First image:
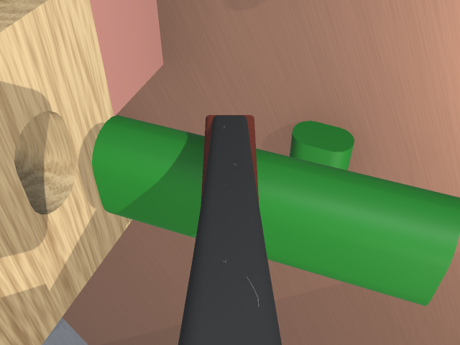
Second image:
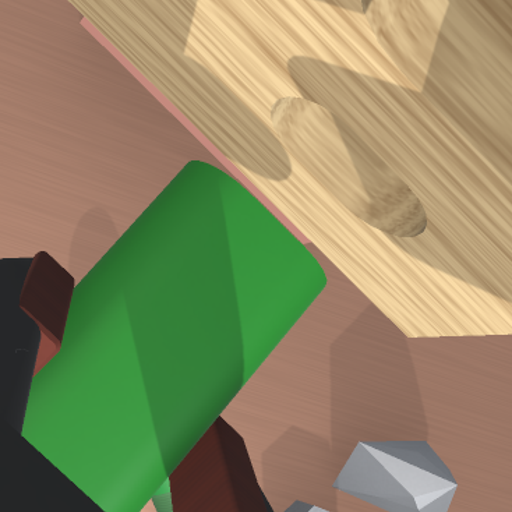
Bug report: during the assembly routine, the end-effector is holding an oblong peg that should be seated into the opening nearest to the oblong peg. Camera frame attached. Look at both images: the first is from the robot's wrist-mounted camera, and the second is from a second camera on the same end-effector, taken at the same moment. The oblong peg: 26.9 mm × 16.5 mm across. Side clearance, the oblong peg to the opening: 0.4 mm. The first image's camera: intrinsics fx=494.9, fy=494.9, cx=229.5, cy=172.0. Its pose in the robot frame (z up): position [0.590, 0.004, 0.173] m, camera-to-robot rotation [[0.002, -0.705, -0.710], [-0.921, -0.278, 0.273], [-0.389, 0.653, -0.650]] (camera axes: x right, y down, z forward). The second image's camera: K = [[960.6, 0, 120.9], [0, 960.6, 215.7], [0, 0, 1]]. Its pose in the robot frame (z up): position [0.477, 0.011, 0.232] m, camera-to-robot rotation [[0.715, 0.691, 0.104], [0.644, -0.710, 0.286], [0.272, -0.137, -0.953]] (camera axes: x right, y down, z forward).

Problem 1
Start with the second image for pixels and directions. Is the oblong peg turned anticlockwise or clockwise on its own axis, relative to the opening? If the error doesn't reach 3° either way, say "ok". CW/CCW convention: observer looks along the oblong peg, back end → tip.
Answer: ok
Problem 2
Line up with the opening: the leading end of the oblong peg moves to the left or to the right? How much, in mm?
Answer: 5 mm right
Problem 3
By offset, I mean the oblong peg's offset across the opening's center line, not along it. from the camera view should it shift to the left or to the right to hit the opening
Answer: to the right
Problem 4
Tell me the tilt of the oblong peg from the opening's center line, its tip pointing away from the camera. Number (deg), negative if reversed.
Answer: -3
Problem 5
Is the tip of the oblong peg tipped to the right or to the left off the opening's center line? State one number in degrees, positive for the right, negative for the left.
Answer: 1
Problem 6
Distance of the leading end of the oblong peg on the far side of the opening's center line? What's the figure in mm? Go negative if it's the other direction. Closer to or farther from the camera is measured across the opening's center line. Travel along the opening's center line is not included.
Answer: 7
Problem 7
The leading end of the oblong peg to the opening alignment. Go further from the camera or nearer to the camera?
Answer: Nearer
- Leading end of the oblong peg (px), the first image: (115, 165)
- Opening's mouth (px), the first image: (48, 164)
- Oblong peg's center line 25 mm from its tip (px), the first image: (211, 191)
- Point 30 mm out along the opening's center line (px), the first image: (161, 202)
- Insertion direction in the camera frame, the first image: [-0.92, -0.28, 0.27]
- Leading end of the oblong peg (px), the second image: (255, 225)
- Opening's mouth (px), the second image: (346, 168)
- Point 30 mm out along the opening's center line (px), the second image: (215, 327)
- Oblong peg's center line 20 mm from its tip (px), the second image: (166, 328)
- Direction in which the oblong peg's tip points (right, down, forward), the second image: [0.66, -0.72, 0.23]
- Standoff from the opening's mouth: 13 mm
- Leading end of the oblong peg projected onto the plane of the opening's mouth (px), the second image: (306, 165)
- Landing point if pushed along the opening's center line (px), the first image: (72, 151)
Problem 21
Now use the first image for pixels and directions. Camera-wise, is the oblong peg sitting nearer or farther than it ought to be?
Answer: farther
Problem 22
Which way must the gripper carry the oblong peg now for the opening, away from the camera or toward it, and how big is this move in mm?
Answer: Toward the camera, 7 mm.
